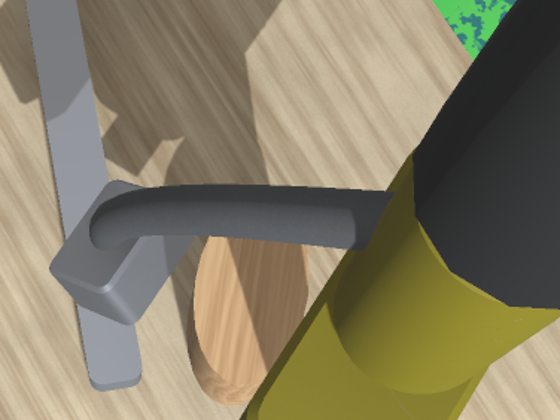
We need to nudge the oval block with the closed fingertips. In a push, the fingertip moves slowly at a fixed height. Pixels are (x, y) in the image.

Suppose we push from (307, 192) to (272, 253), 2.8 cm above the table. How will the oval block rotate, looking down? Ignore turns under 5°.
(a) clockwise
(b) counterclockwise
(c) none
c
